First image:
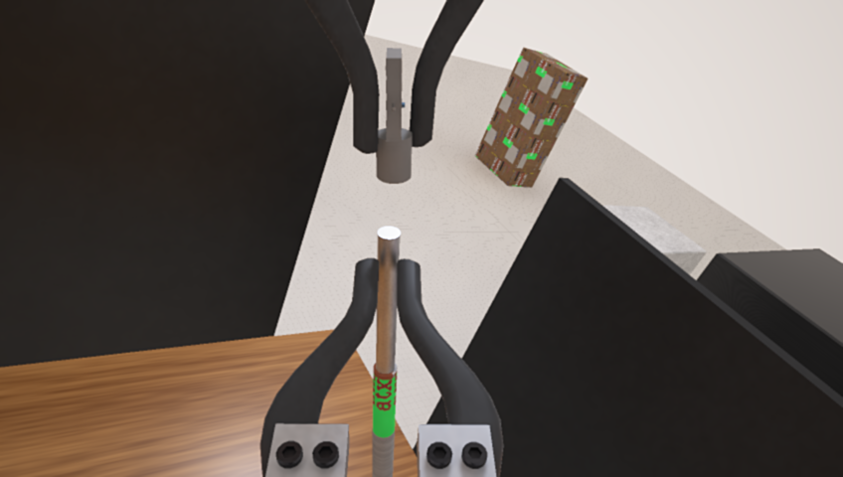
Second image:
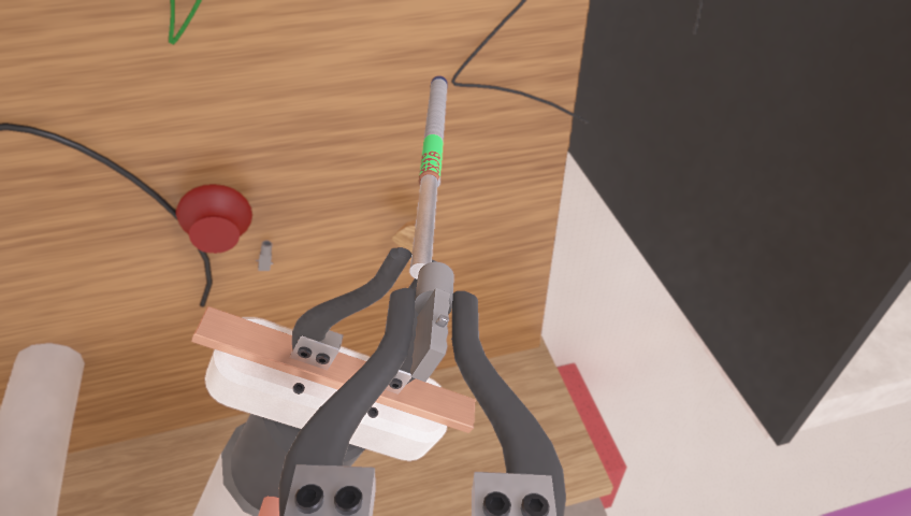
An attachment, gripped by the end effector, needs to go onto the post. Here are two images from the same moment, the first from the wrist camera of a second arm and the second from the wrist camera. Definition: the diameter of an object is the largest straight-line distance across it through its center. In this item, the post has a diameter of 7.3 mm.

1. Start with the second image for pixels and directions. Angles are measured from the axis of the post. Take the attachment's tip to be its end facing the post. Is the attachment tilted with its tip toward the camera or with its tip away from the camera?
It's tilted 2° with its tip away from the camera.
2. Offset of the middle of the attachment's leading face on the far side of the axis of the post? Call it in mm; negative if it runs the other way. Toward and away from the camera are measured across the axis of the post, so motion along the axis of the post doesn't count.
-10
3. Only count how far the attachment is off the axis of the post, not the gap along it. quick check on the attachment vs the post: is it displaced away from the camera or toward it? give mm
toward the camera, 10 mm
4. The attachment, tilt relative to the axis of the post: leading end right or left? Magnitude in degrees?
1° right
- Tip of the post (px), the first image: (388, 232)
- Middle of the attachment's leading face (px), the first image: (393, 176)
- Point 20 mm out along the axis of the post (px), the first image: (390, 176)
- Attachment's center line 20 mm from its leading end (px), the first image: (393, 117)
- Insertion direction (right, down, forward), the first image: [-0.05, 0.84, 0.55]
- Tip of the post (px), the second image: (420, 271)
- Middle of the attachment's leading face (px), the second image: (436, 275)
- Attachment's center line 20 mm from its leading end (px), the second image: (432, 317)
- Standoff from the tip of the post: 14 mm
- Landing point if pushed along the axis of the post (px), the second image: (437, 248)
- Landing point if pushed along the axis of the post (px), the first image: (392, 214)
